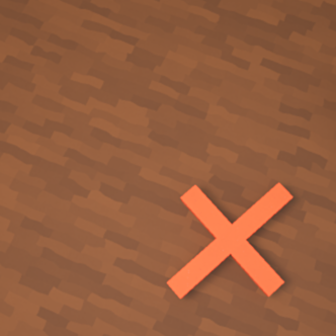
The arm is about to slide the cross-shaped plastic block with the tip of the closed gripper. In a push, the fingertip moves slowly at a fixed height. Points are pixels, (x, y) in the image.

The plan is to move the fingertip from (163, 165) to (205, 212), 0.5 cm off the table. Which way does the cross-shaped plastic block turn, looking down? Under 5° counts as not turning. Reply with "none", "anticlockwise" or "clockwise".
none
